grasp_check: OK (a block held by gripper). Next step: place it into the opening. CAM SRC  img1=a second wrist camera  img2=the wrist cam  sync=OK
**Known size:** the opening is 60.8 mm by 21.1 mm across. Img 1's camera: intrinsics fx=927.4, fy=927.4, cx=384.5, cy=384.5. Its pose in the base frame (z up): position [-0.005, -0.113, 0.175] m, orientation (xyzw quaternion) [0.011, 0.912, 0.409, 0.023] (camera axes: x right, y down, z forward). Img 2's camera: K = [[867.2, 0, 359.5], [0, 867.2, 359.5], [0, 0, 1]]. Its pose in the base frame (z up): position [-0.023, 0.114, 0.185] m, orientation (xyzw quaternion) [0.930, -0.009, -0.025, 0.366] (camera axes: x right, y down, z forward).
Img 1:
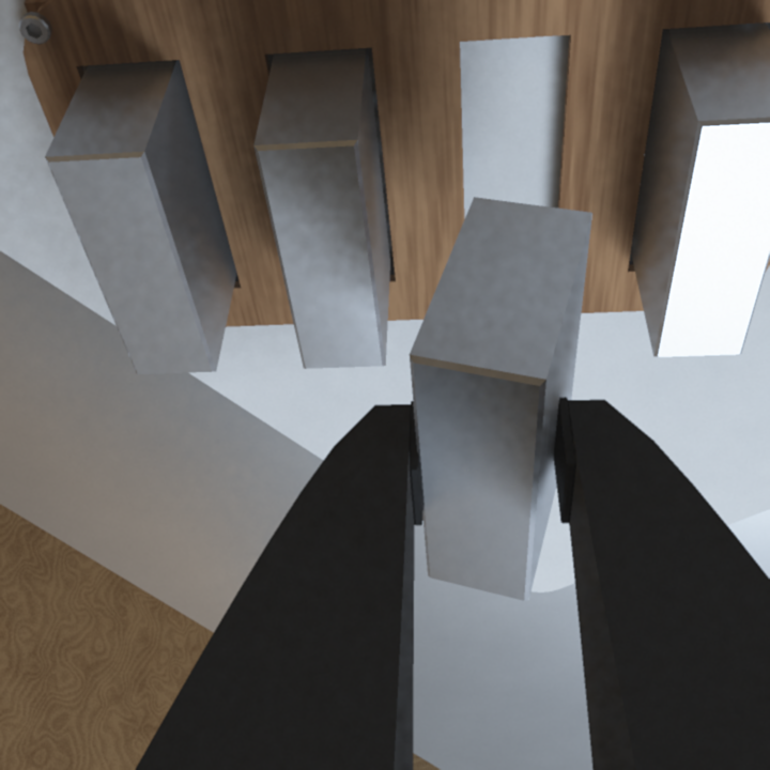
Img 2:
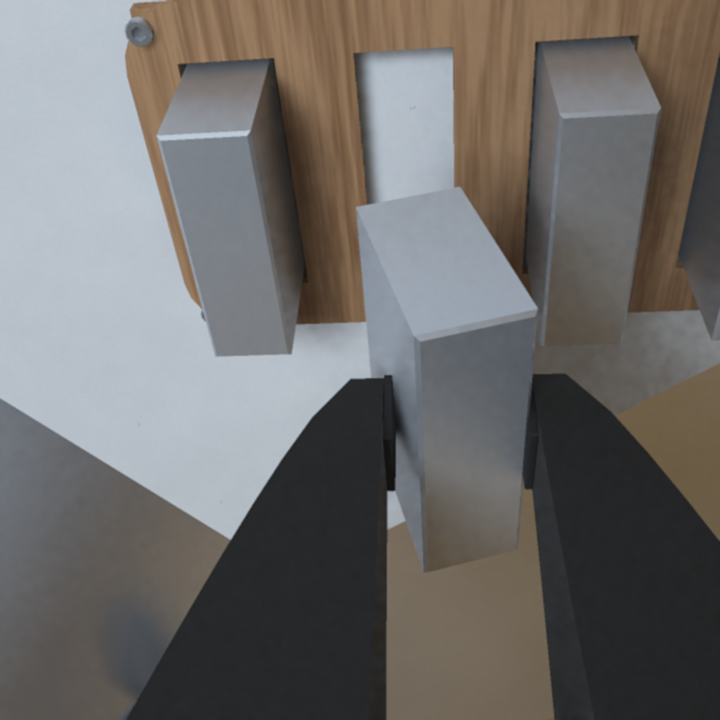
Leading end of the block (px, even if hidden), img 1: (526, 334)
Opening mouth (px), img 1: (512, 171)
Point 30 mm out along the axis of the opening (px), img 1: (521, 262)
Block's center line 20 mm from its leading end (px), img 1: (500, 418)
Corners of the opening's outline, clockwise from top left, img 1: (459, 41), (571, 34), (555, 274), (466, 278)
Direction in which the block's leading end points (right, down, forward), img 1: [0.31, -0.73, 0.61]
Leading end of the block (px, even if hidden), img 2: (412, 324)
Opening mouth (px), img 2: (409, 175)
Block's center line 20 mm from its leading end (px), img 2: (444, 394)
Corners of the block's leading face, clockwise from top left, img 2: (359, 207), (454, 188), (454, 415), (378, 433)
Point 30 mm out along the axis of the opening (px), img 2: (409, 251)
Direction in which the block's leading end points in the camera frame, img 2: [-0.24, -0.65, 0.73]
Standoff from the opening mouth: 51.3 mm
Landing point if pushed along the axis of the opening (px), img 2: (412, 182)
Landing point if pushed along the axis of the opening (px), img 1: (510, 163)
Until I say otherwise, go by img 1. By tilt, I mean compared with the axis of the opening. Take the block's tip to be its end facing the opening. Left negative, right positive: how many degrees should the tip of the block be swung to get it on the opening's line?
-16°
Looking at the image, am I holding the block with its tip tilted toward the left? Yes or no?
No
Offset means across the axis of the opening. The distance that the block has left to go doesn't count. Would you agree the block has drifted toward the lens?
Yes
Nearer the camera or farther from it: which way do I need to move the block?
Farther from it.
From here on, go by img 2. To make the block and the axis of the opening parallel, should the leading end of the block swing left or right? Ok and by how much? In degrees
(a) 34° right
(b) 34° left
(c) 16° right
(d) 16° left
c
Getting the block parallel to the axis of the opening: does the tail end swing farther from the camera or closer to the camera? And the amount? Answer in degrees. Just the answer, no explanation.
1° farther
